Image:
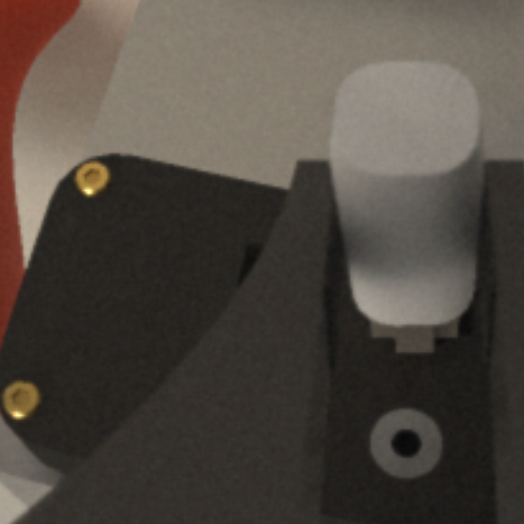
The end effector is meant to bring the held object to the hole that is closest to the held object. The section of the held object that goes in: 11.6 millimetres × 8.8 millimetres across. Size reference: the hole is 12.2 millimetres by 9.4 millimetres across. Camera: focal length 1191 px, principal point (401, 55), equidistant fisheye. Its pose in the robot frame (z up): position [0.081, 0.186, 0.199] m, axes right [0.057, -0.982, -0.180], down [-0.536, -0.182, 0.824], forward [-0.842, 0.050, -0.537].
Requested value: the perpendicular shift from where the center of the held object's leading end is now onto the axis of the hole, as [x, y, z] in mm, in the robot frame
[-0.1, -2.1, -2.5]
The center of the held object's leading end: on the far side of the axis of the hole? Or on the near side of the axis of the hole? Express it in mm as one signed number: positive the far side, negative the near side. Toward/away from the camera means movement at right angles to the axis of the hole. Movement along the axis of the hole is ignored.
-2.7
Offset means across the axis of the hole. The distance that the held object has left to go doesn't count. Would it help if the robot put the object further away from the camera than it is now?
Yes
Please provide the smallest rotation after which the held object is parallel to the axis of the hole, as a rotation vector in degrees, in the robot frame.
[0, 1, -6]
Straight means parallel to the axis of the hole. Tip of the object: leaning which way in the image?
Right
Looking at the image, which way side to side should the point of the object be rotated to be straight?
Left
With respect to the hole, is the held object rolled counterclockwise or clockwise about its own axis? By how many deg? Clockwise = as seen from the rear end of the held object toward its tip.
counterclockwise, 10 deg
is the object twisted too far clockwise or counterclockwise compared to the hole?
counterclockwise
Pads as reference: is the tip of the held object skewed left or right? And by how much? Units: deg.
right, 1 deg
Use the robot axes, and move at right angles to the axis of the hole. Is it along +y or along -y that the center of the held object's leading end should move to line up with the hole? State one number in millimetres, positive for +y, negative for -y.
-2.1
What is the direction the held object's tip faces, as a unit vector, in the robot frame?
[-1.00, -0.08, -0.01]
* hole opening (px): (432, 303)
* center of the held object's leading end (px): (415, 315)
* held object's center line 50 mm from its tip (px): (407, 145)
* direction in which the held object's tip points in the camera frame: [0.03, 0.54, 0.84]
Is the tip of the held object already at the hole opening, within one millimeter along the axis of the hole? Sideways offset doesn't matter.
yes
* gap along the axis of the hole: 0.8 mm
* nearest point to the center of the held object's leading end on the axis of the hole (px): (433, 302)
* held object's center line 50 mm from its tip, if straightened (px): (463, 149)
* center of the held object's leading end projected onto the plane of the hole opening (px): (414, 317)
